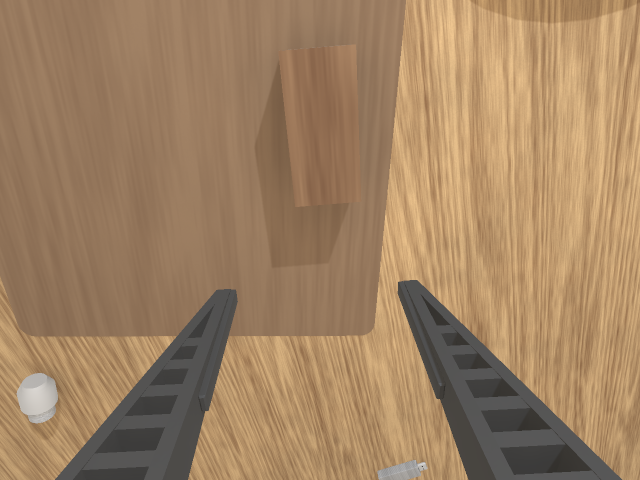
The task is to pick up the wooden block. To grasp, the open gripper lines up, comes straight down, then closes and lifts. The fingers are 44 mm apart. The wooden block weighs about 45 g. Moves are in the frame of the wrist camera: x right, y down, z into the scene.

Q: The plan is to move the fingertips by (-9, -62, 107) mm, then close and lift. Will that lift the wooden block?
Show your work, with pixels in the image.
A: Open fingertips: (260, 151) and (342, 148)
Their height above the table: 14 mm
Way in: a finger hits the wooden block at (344, 150).
Answer: No

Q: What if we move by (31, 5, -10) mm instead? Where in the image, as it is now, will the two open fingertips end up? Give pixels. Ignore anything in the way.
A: (353, 319) and (528, 311)

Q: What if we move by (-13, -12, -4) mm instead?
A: (183, 253) and (350, 245)

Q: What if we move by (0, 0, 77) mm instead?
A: (271, 272) and (365, 267)

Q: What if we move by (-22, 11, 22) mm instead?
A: (183, 319) and (318, 312)

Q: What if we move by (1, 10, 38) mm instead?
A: (261, 308) and (381, 302)

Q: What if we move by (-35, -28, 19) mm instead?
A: (139, 199) and (277, 192)

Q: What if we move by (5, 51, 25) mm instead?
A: (267, 437) and (398, 431)

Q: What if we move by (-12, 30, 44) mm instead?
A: (230, 359) and (345, 353)
